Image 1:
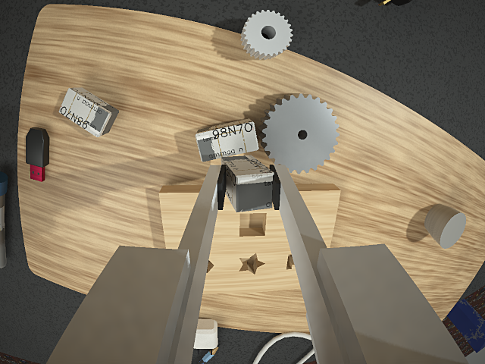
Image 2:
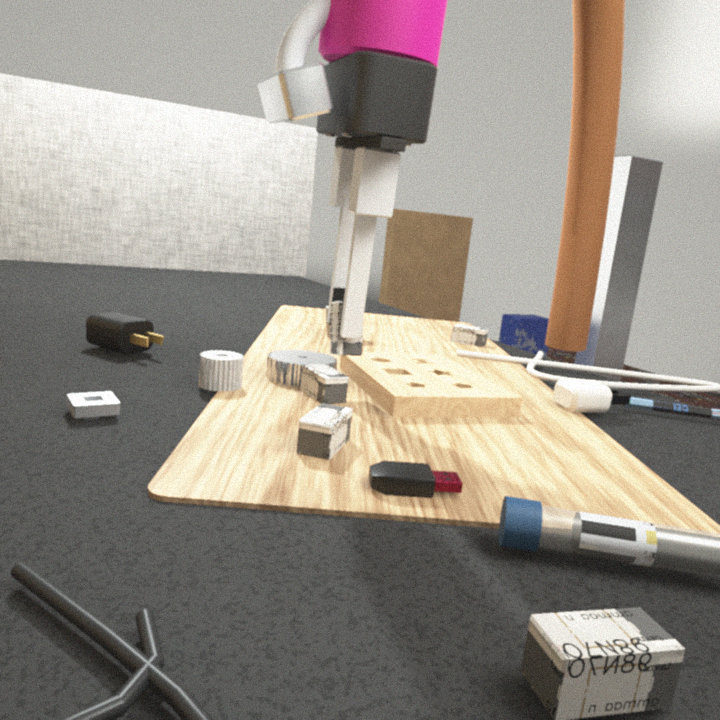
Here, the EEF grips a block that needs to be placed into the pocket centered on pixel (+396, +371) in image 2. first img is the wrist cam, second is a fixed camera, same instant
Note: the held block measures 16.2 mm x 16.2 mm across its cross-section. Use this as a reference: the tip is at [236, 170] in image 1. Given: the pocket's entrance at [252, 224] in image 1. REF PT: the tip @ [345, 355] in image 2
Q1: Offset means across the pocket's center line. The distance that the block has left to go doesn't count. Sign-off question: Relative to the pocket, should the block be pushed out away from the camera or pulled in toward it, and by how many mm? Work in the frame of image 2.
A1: Out away from the camera, 25 mm

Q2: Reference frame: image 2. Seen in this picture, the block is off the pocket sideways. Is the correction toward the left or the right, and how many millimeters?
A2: Toward the right, 34 mm

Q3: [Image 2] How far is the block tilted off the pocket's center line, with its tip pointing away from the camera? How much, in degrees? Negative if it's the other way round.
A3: -10

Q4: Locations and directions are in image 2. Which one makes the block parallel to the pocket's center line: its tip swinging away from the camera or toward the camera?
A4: away

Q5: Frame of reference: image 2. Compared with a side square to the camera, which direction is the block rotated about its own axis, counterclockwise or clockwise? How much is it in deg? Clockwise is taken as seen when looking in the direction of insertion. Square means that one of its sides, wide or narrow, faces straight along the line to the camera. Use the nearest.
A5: 18° counterclockwise
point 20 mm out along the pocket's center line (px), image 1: [257, 242]
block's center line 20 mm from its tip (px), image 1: [246, 183]
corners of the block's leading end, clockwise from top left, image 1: [222, 158], [249, 156], [249, 182], [222, 185]
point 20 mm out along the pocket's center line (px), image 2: [400, 342]
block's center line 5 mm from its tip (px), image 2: [345, 347]
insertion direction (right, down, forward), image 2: [-0.10, 0.97, 0.21]
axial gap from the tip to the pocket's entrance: 13 mm
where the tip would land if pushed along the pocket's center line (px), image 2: [343, 374]
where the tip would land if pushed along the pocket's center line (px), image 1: [234, 164]

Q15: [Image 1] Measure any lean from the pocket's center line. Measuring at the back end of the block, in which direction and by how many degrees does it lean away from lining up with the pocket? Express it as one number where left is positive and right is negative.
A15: -10°

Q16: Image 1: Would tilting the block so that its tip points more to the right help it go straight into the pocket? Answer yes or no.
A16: yes
